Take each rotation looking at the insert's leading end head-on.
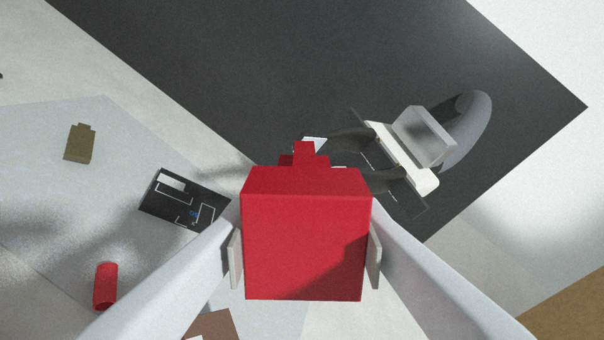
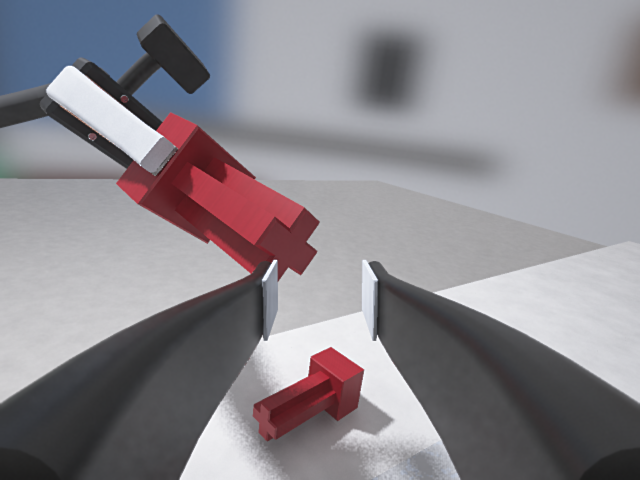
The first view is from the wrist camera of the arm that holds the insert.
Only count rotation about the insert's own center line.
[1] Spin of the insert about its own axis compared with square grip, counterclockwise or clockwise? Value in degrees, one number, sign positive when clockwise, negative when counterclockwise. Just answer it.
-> -2
